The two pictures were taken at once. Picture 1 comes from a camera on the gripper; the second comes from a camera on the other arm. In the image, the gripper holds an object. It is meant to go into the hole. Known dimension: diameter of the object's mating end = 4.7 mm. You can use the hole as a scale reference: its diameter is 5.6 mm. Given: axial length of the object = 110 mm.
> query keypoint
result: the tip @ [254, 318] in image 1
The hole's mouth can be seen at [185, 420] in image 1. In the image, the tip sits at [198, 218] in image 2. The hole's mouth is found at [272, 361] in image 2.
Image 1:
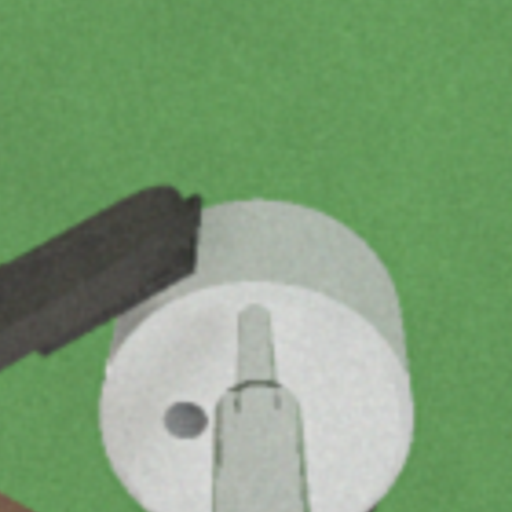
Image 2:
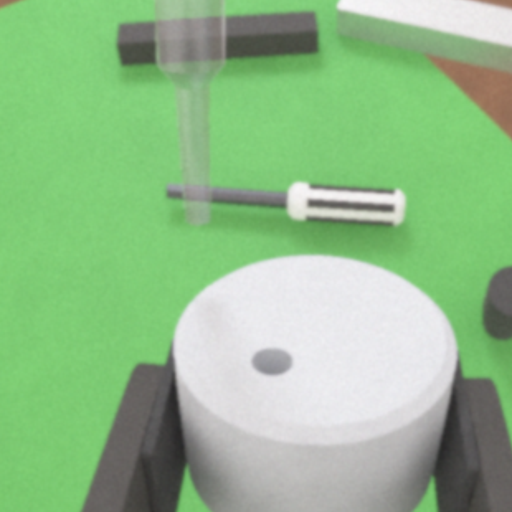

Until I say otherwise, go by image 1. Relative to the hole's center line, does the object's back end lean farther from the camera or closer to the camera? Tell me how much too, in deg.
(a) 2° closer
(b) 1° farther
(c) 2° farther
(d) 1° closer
a

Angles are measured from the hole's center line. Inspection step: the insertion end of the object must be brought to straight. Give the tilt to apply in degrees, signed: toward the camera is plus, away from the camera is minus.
2°

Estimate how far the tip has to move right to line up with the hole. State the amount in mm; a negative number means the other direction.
-7

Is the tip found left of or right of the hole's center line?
right

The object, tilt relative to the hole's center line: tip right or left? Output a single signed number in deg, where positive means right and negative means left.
-2

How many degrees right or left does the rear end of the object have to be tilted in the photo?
2° left.

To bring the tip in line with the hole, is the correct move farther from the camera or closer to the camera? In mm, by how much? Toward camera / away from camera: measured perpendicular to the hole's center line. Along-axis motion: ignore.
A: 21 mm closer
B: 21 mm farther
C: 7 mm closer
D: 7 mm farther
B

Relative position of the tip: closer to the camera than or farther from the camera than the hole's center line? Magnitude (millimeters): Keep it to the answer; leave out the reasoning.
closer, 21 mm
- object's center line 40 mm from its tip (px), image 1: [260, 502]
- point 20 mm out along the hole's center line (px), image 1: [176, 510]
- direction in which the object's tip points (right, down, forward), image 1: [-0.06, -0.33, 0.94]
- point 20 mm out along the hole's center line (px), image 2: [272, 237]
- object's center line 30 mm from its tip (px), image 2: [189, 17]
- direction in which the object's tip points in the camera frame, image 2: [-0.02, 0.94, 0.34]
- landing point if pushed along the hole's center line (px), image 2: [201, 275]
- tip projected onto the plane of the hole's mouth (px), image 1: [256, 278]

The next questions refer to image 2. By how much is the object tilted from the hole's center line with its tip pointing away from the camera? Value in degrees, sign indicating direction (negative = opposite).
-3

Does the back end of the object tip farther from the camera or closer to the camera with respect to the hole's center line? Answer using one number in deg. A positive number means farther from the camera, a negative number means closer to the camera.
3
